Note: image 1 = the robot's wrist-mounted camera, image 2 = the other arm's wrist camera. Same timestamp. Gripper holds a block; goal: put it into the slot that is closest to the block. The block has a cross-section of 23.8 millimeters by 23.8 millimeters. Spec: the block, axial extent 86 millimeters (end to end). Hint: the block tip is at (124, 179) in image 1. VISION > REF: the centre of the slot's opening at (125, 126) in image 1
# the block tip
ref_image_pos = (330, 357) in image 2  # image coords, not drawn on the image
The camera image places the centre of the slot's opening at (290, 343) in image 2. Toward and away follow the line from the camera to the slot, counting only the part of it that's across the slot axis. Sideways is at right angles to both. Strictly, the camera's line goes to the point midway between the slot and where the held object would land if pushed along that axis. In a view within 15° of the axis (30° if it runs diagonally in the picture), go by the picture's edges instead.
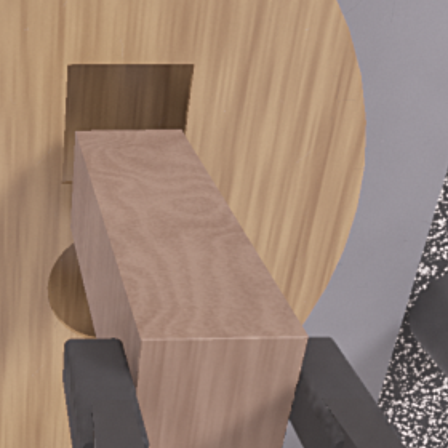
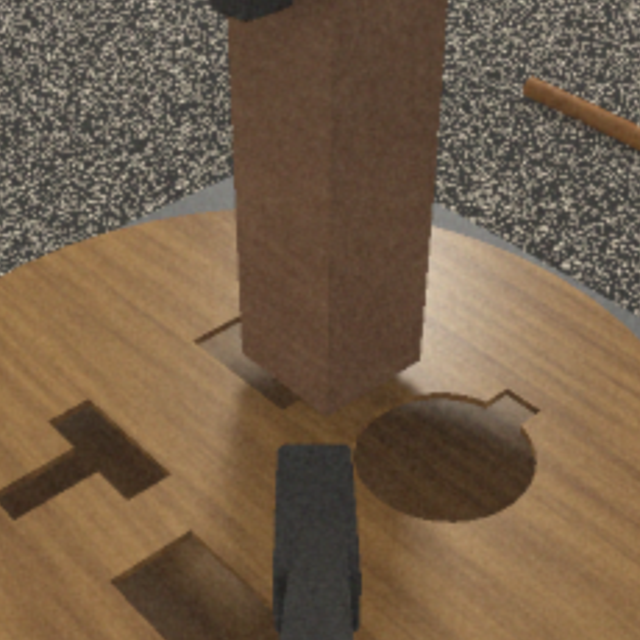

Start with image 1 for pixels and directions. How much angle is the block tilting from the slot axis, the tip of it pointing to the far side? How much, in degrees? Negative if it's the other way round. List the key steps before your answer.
If it were straight, the block would be seen about 23° from end-on
It's seen about 25° from end-on
Its rear end leans 25 - 23 = 2° to the far side, so its tip points to the near side
So: -2

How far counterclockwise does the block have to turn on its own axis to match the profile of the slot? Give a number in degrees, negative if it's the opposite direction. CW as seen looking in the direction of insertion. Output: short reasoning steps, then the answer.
Across its tip, its midline runs from (72, 180) to (175, 179)
Matched to the slot, that would run from (72, 180) to (175, 179)
So it's rolled about 0°
So: 0

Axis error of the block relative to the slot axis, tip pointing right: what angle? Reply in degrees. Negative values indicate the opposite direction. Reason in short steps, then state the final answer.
Tip at (124, 179)
50 mm back along its center line: (165, 285)
If it were straight, that would be at (161, 282)
The difference has a component of 3.5 px right
At about 5.57 px/mm, that's 3.5 / 5.57 = 0.6 mm
Its rear end leans asin(0.6 / 50) = 1° that way, so its tip points left
So: -1

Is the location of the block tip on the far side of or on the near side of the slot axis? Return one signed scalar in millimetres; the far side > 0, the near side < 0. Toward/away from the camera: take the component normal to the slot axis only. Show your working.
Image 1: tip at (124, 179), slot at (125, 126)
Image 2: tip at (330, 357), slot at (290, 343)
Let g be the gap along the axis, d the offset away from image 1's camera, and s the offset to the right in image 1
s ≈ -4.6 mm
In image 1 it looks 11.0 mm out along the axis: 0.35 g + 0.94 d + 0.03 s = 11.0
In image 2 it looks -3.0 mm out along the axis: 0.78 g - 0.28 d + 0.56 s = -3.0
Solving: g = 3.3 mm, d = 10.6 mm
So: 10.6
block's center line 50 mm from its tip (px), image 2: (335, 120)
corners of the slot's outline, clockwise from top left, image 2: (191, 340), (298, 284), (391, 346), (282, 410)
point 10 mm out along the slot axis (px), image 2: (289, 302)
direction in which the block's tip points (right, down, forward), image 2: [0.00, 0.72, 0.70]
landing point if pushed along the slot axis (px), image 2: (331, 370)
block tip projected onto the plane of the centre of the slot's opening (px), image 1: (122, 174)
